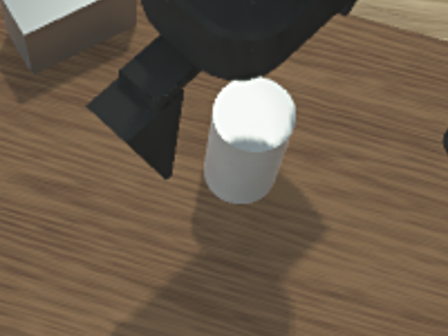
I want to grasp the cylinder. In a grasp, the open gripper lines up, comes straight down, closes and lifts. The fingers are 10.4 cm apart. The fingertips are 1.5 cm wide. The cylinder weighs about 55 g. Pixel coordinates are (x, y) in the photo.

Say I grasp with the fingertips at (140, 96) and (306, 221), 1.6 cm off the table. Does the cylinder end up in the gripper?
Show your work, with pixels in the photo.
Way in: clear.
The fingers overlap it by 4.1 cm from their tips.
Width at the pads: 3.6 cm
Once gripped, the pads press on it head-on.
Weight: about 55 g
Center of mass: (246, 144), 0.8 cm horizontally from the middle of where it's gripped
The pads can hold that.
Answer: Yes.
